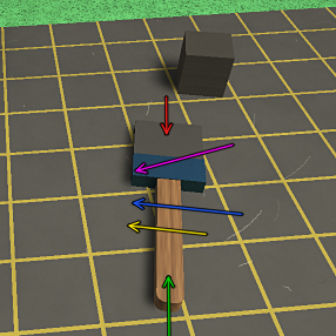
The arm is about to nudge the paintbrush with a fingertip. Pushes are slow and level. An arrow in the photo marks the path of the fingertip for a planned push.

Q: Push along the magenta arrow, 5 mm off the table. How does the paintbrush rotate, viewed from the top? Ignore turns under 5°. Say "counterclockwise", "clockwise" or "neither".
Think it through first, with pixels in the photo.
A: The push goes from (232, 144) to (136, 170).
In the photo, it goes mostly left.
The center of mass is at (167, 182).
The push's line passes above the center of mass.
Pushing left, above the center of mass, turns it counterclockwise.
Answer: counterclockwise
